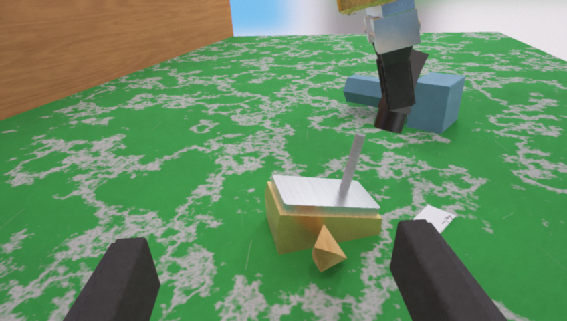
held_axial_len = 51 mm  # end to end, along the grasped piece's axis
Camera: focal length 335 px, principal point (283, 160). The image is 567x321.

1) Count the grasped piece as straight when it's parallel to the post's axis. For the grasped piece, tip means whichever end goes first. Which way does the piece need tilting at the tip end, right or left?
Left

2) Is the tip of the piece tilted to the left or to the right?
The tip is tilted to the right.

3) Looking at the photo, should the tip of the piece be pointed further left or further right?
It should be pointed further left.

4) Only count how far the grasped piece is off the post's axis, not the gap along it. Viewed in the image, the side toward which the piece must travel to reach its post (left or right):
Left

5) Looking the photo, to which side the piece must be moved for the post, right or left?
Left

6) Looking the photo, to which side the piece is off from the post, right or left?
Right

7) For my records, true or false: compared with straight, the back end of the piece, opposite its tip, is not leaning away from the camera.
False
